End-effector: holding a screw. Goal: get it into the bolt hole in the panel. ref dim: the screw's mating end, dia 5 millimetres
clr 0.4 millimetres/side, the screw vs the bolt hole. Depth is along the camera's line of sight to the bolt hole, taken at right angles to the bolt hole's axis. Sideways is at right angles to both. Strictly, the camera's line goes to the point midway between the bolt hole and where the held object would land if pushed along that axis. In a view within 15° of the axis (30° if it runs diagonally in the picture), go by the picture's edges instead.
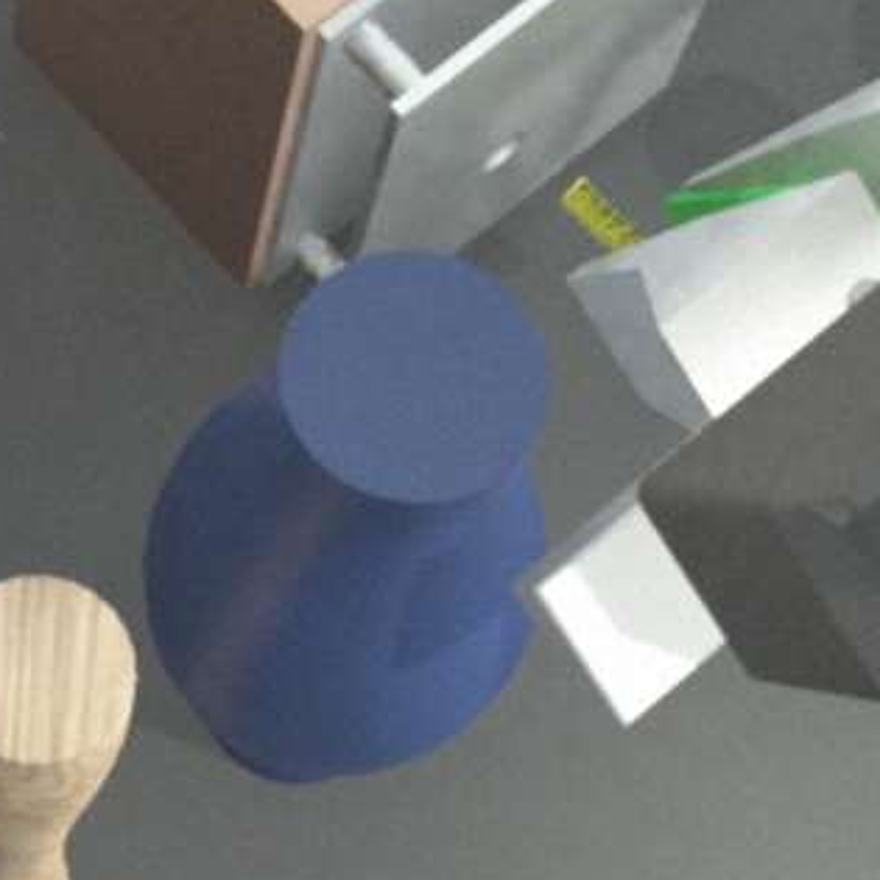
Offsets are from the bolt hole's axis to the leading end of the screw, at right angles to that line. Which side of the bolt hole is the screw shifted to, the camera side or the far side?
The camera side, 5.0 mm.

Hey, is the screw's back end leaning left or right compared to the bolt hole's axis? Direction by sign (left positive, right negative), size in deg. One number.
-2

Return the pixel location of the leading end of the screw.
(570, 189)

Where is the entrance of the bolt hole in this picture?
(504, 150)

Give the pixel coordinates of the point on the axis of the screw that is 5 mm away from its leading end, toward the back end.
(600, 217)

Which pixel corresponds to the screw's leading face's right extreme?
(584, 175)

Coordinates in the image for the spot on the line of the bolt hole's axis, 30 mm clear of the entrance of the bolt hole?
(669, 320)

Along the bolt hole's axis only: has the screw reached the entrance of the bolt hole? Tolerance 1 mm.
No

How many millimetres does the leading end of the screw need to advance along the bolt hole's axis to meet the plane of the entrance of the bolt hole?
10.5 mm

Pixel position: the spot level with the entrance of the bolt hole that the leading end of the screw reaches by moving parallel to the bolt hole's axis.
(512, 129)

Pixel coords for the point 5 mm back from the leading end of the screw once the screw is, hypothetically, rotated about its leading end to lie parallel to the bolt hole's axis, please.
(598, 218)
